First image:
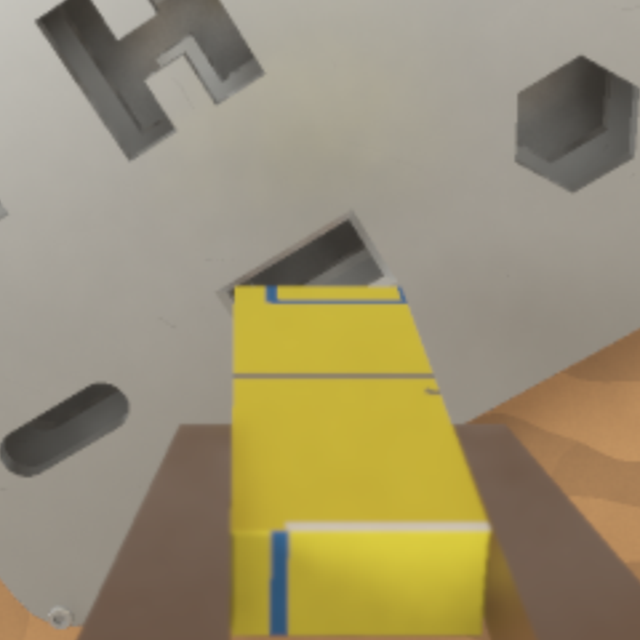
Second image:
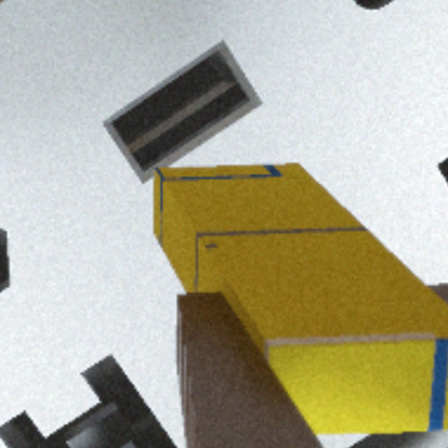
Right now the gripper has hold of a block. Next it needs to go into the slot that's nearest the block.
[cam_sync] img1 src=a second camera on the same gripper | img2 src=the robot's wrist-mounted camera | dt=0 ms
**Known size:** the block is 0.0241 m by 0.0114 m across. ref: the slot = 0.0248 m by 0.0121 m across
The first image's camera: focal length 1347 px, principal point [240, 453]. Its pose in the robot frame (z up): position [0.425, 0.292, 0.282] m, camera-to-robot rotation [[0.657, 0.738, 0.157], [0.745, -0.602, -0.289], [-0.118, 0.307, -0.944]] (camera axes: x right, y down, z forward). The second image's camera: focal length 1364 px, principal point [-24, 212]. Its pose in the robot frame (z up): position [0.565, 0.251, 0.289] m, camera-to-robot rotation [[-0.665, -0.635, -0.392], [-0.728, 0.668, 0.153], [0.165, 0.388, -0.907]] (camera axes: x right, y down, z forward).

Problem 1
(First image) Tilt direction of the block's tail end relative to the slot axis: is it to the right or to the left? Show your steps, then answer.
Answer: Tip at [316, 323]
50 mm back along its center line: [339, 467]
If it were straight, that would be at [324, 477]
The difference has a component of 15.4 px to the right
At about 8.91 px/mm, that's 15.4 / 8.91 = 1.7 mm
Its tail end leans asin(1.7 / 50) = 2° that way, so its tip points to the left
So: Right

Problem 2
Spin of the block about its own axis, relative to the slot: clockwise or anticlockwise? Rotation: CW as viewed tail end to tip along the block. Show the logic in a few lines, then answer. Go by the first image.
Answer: Across its tip, its midline runs from [234, 323] to [399, 323]
Matched to the slot, that would run from [247, 365] to [388, 280]
So it's rolled about 33° clockwise
So: Clockwise

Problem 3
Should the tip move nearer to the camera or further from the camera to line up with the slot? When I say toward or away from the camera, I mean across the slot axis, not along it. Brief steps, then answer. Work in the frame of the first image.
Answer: The first image: tip at [316, 323], slot at [305, 286]
The second image: tip at [224, 197], slot at [182, 112]
Let g be the gap along the axis, d the offset away from the first image's camera, and s the offset to the right in the first image
s ≈ 1.5 mm
In the first image it looks 5.4 mm out along the axis: 0.32 g + 0.95 d - 0.01 s = 5.4
In the second image it looks 14.7 mm out along the axis: 0.3 g - 0.69 d - 0.66 s = 14.7
Solving: g = 36.9 mm, d = -6.7 mm
So: Further

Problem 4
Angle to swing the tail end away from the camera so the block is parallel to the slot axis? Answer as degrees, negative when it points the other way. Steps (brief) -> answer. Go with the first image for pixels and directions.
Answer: Tip at [316, 323]
50 mm back along its center line: [339, 467]
If it were straight, that would be at [324, 477]
The difference has a component of 9.1 px nearer to the camera
At about 7.95 px/mm, that's 9.1 / 7.95 = 1.1 mm
Its tail end leans asin(1.1 / 50) = 1° that way, so its tip points further from the camera
So: 1

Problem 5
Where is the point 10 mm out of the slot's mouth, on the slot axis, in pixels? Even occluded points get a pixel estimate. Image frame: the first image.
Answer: [306, 306]

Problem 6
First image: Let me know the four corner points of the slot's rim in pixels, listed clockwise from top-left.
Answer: [226, 295], [349, 220], [385, 278], [263, 349]

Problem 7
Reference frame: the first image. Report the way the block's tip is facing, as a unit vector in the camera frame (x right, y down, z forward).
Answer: [0.00, -0.41, 0.91]

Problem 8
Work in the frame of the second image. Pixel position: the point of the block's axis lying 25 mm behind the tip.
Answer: [261, 245]

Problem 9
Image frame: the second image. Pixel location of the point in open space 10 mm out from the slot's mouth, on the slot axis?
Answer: [194, 123]

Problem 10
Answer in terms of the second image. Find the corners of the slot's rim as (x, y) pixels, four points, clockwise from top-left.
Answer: [111, 124], [220, 50], [253, 101], [145, 174]

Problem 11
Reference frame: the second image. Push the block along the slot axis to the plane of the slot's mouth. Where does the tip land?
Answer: [176, 148]

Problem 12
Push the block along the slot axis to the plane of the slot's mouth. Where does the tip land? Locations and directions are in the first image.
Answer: [312, 248]
